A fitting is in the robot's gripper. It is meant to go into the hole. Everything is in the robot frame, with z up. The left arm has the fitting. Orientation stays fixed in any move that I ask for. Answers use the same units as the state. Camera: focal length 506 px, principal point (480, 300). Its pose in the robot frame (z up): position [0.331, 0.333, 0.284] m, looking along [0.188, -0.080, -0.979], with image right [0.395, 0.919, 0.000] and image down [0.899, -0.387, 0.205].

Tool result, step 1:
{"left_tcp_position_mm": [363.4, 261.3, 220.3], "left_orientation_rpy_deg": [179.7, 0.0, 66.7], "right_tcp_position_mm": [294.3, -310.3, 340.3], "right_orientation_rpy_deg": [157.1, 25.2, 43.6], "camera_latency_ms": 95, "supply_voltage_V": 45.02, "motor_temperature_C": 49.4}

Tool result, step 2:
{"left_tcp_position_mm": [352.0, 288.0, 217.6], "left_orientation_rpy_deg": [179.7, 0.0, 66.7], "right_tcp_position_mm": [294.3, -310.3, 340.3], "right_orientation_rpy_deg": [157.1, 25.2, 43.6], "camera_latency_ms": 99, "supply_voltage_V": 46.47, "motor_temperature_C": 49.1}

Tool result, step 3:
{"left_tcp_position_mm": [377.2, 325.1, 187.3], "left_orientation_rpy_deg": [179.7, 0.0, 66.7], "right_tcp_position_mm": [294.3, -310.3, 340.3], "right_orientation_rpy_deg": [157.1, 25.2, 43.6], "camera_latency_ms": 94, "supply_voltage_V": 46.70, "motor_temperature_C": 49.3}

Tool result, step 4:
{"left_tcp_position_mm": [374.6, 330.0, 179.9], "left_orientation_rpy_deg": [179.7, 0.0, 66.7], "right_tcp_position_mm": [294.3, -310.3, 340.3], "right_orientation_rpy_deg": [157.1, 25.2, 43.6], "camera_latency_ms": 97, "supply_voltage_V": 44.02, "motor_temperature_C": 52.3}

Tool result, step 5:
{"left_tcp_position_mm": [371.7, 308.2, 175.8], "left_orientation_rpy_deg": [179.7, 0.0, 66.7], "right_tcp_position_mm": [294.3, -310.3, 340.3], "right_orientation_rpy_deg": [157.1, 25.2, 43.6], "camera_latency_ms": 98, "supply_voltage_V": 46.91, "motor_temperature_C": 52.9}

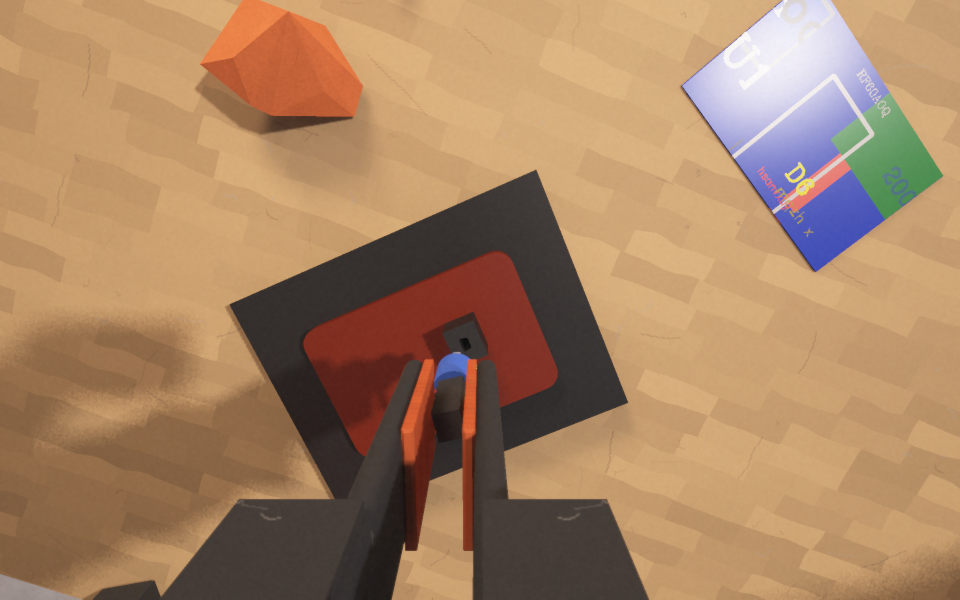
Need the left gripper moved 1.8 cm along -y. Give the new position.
[371.7, 290.2, 175.8]
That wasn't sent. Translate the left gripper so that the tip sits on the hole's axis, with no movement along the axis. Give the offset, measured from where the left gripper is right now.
[1.0, 1.5, 0.0]
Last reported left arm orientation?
[179.7, 0.0, 66.7]
